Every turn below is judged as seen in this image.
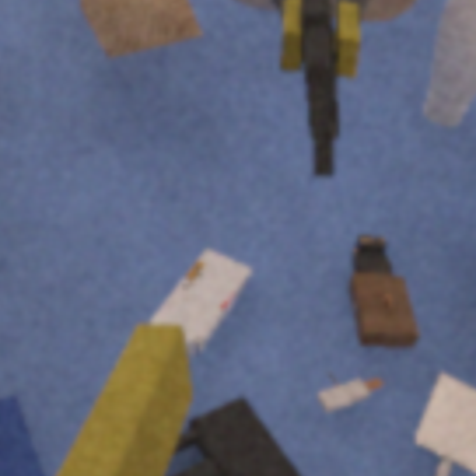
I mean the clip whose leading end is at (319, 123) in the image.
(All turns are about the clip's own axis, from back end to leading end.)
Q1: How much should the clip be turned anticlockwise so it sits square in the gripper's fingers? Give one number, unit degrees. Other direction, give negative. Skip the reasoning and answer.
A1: -10
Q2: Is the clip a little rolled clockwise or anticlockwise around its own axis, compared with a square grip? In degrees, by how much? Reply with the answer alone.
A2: 10° anticlockwise
